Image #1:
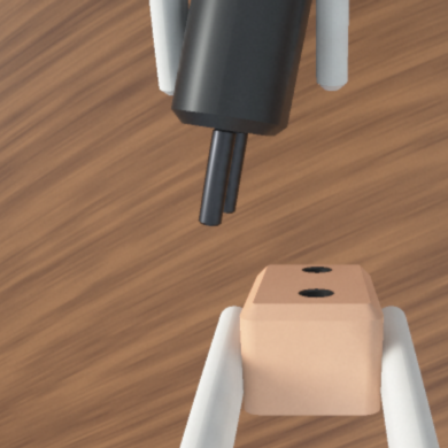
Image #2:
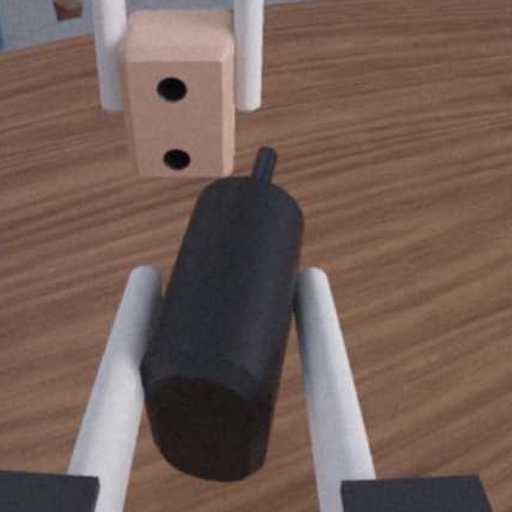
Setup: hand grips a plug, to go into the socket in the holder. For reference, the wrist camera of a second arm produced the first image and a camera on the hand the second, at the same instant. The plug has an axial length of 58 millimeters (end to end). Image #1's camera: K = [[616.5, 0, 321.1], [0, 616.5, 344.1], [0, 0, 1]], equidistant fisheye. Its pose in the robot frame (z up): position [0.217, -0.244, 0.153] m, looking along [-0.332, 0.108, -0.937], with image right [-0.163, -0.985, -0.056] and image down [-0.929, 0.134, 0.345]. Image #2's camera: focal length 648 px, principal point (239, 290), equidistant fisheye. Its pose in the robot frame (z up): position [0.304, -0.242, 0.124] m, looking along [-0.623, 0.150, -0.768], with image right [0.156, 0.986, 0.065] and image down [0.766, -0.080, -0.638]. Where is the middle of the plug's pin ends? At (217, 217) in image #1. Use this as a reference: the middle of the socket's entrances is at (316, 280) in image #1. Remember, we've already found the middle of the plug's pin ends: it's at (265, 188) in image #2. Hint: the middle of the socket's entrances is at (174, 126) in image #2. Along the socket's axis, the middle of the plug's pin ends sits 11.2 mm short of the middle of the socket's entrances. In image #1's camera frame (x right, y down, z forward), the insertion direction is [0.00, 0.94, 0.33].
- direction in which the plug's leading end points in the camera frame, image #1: [-0.19, 0.93, 0.32]

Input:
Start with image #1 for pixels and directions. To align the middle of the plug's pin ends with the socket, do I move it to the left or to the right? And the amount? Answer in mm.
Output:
right, 19.0 mm

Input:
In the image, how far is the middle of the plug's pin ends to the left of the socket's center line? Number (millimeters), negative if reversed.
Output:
19.0
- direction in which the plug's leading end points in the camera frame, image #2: [0.19, -0.76, 0.62]
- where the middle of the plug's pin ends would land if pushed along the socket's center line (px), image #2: (264, 154)

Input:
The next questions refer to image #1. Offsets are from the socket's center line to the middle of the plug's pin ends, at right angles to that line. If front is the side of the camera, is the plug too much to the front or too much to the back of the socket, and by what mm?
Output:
Too much to the back, 9.6 mm.

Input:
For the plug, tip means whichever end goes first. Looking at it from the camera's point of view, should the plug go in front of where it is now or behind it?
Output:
front
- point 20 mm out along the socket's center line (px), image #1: (316, 174)
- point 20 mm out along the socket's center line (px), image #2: (166, 187)
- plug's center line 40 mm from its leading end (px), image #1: (252, 20)

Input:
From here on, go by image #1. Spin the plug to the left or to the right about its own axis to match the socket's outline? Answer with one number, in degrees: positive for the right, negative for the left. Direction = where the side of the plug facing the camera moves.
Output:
0
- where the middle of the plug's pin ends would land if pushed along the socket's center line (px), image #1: (219, 272)
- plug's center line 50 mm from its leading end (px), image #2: (214, 392)

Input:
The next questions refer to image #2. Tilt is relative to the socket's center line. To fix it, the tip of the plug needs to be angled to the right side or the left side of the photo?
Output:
It needs to be angled to the left side.

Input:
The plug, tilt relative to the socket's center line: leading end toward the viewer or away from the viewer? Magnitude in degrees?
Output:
toward, 1°

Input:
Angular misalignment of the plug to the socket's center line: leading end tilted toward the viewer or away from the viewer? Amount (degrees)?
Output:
toward, 1°
